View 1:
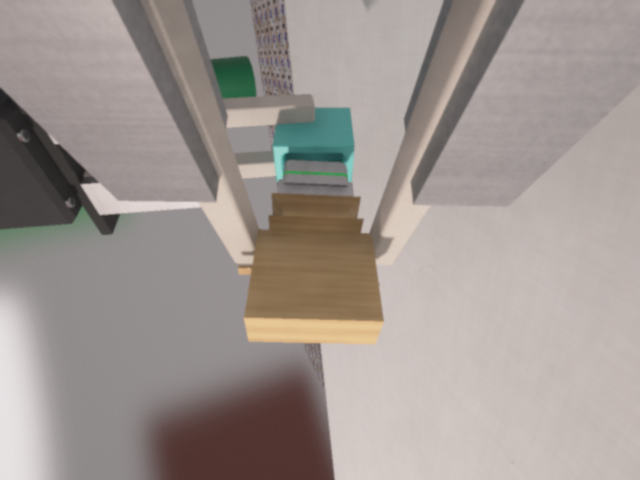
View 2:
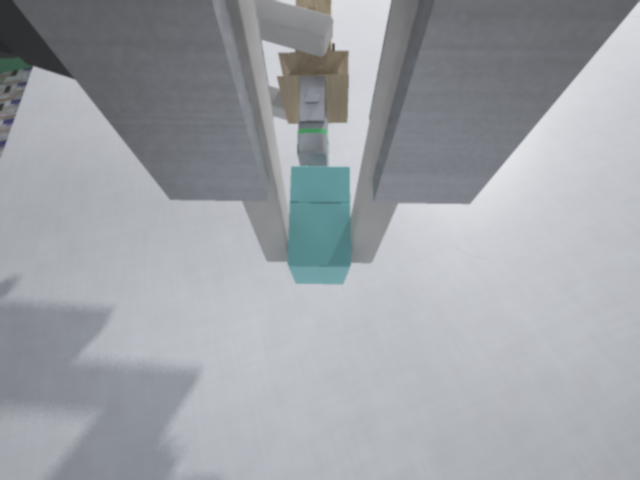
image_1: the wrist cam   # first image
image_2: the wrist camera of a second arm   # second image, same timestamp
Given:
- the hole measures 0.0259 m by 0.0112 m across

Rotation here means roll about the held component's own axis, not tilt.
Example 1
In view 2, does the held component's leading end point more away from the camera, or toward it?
Toward
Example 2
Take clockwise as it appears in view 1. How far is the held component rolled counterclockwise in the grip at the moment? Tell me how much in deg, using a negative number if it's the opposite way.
-2
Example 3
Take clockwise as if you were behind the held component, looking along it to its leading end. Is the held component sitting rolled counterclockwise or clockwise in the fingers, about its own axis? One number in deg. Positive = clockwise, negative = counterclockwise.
2
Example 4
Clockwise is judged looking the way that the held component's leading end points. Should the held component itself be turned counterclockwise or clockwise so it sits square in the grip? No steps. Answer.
Counterclockwise
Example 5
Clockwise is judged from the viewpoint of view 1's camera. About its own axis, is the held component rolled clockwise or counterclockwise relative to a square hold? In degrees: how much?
Clockwise, 2°
